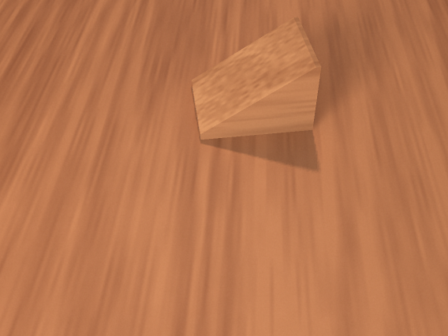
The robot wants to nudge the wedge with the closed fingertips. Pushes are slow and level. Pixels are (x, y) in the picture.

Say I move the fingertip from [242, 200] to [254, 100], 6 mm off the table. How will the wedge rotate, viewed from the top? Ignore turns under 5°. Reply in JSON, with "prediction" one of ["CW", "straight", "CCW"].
{"prediction": "CW"}
